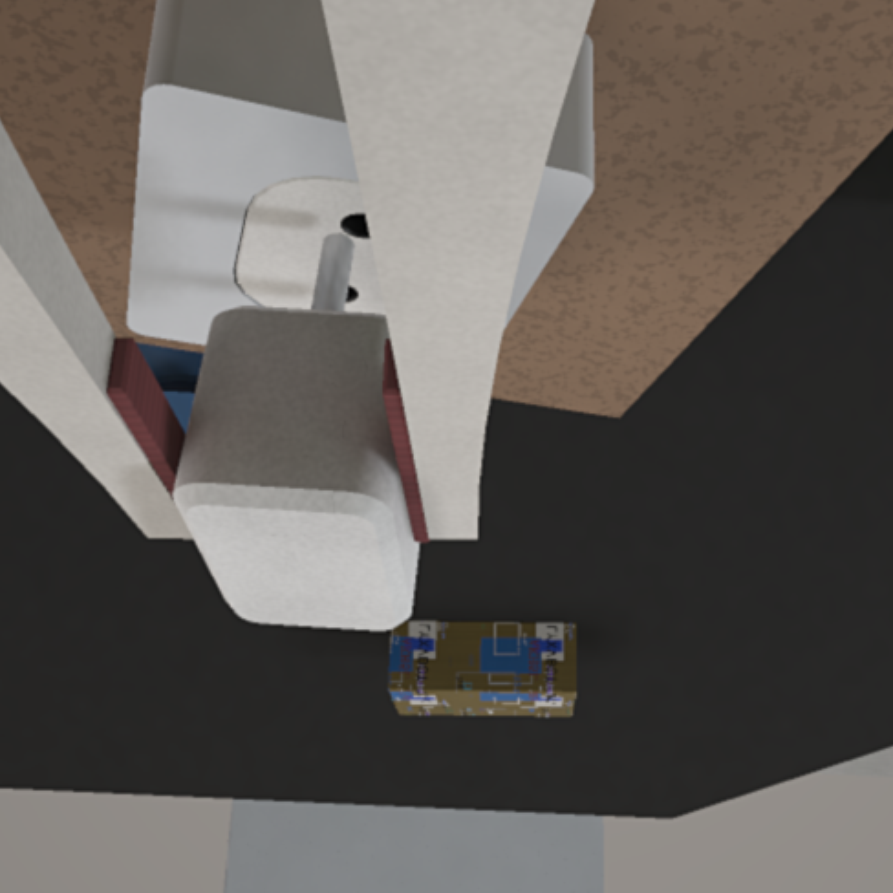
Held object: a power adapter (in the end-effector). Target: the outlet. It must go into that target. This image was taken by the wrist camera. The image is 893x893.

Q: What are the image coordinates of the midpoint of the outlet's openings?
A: (349,261)
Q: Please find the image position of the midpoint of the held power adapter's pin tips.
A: (347,283)
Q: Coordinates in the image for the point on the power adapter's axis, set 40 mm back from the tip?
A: (306,533)
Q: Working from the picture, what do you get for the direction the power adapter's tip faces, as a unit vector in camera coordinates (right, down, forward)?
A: [0.06, -0.89, 0.46]
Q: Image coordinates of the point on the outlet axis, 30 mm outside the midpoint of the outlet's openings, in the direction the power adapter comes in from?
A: (336,451)
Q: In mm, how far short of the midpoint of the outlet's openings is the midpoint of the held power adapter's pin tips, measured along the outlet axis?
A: 4 mm
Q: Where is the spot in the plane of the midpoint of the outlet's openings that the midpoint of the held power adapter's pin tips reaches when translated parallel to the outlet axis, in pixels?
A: (349,260)
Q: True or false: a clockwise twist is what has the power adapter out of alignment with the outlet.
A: False
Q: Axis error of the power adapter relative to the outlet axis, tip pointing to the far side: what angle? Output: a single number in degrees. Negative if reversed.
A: 5.8
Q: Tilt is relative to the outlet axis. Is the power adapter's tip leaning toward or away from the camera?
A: It's leaning away from the camera.
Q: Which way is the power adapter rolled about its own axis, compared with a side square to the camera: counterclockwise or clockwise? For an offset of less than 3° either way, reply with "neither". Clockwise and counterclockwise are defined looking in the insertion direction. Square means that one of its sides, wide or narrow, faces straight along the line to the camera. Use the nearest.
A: counterclockwise
